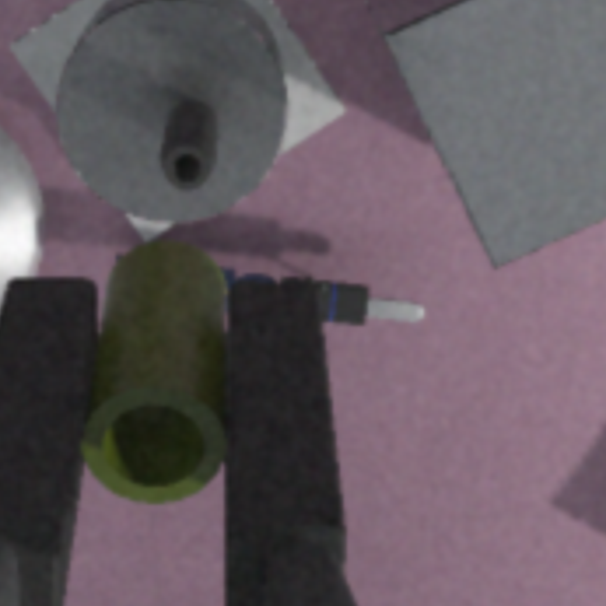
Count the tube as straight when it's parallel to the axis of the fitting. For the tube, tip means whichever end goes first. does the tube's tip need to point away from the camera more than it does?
yes
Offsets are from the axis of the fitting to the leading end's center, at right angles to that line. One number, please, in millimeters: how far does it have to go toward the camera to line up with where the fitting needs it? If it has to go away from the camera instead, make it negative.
-5 mm
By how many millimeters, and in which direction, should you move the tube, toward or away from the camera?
5 mm away from the camera
